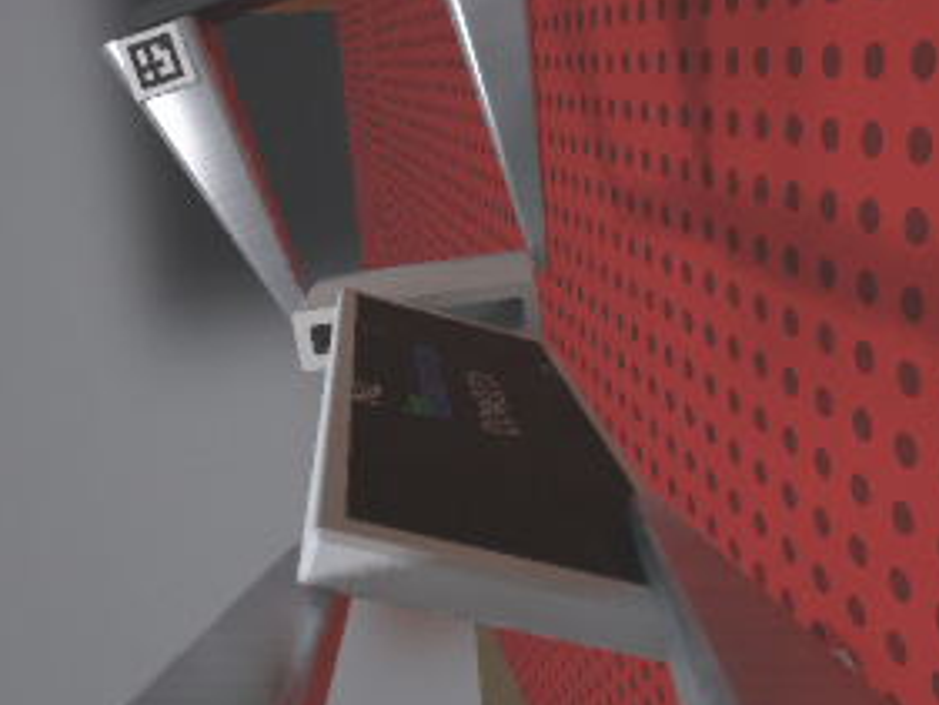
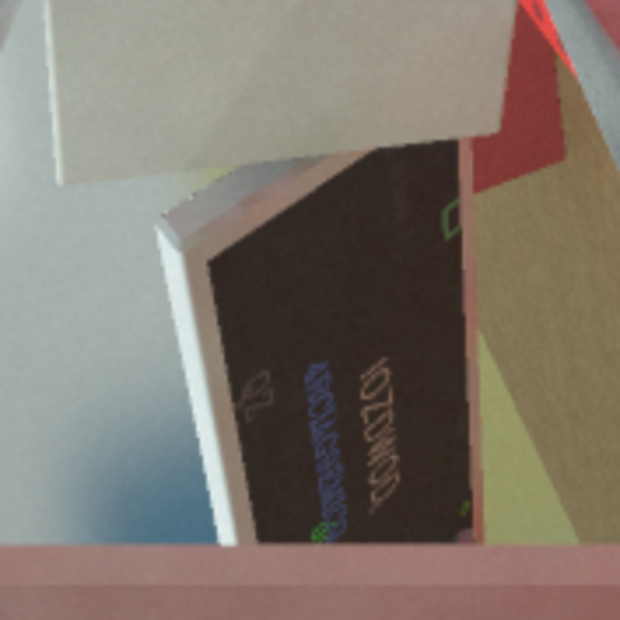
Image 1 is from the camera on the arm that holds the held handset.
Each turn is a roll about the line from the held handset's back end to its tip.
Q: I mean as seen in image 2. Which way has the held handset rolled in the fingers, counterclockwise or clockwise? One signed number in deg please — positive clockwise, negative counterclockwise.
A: -18
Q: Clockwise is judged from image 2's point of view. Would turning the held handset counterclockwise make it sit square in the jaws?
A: no
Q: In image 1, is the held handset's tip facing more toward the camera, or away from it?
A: away
